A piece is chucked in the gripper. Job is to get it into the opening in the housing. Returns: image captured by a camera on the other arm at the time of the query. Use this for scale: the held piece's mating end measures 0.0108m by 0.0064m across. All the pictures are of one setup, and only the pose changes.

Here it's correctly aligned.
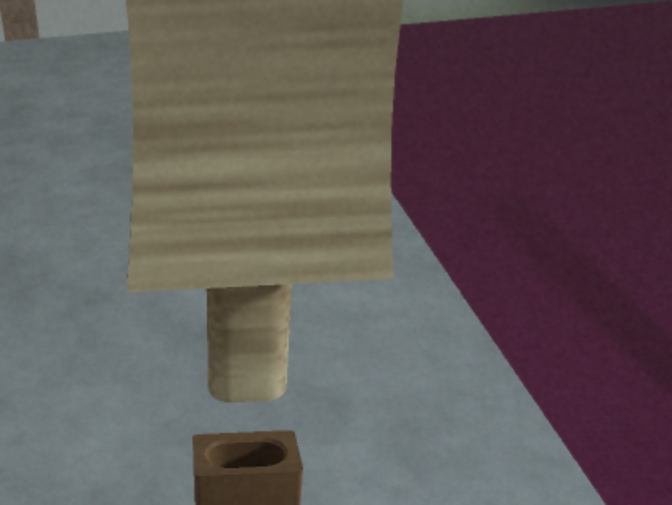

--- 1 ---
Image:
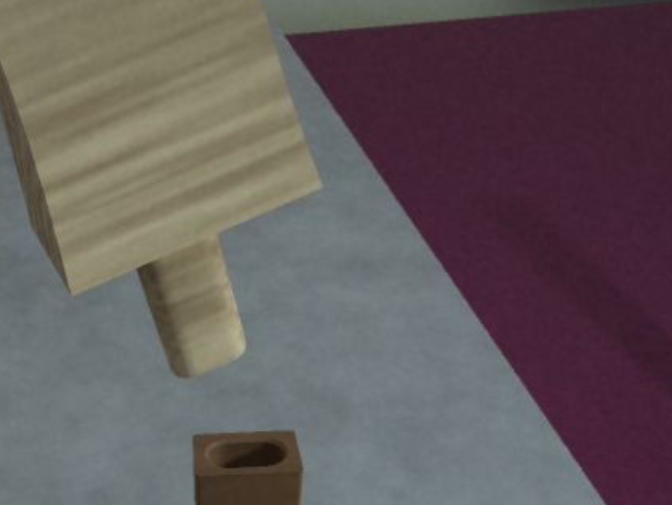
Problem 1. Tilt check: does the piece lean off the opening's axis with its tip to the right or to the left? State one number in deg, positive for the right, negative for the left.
14.4
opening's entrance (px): (246, 452)
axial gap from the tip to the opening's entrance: 1.52 cm

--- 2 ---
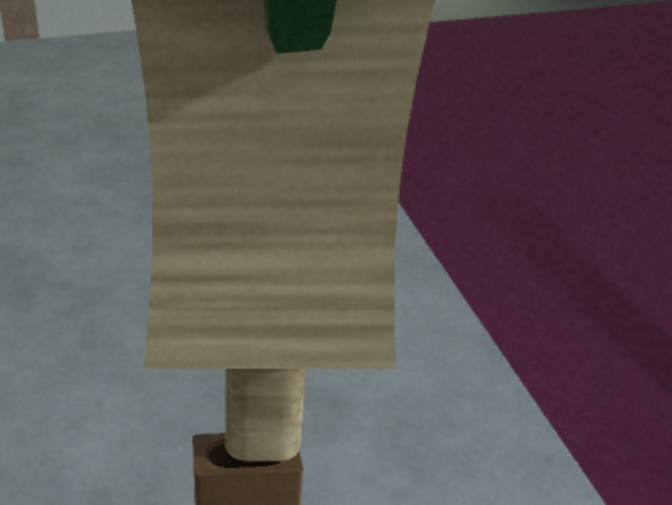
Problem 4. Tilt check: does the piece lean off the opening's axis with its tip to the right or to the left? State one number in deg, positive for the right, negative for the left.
-0.2
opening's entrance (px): (246, 452)
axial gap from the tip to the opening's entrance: 0.05 cm

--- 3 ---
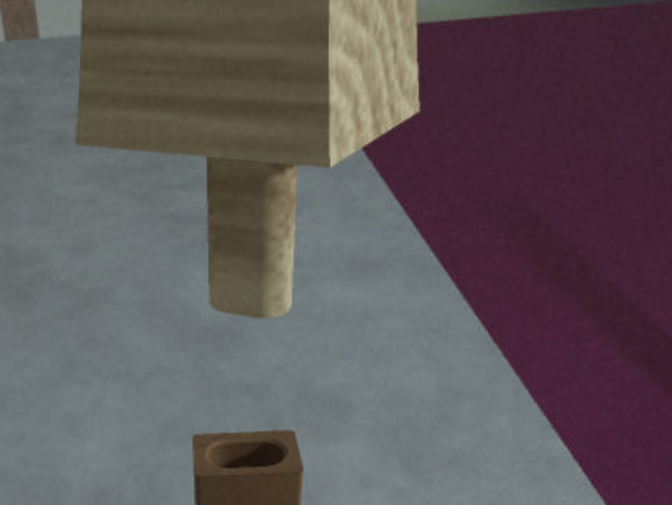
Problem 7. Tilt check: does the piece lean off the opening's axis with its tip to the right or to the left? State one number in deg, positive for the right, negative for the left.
0.4
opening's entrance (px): (246, 452)
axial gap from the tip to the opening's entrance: 2.31 cm

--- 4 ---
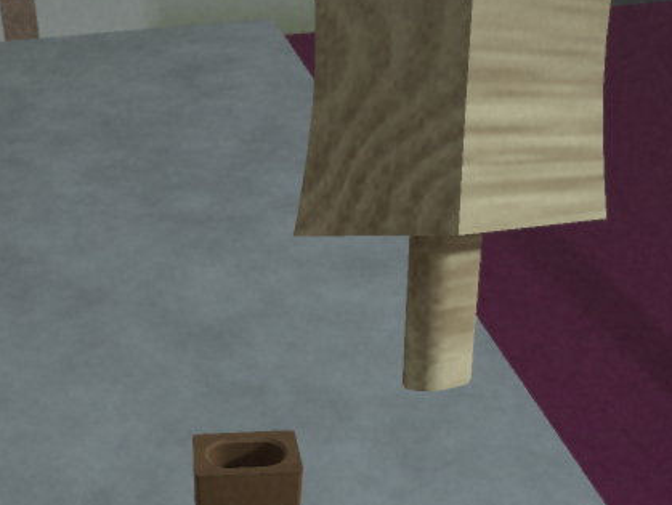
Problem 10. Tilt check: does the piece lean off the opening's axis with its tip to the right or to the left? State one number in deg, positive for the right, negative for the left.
4.4
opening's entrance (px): (246, 452)
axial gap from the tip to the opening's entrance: 0.84 cm
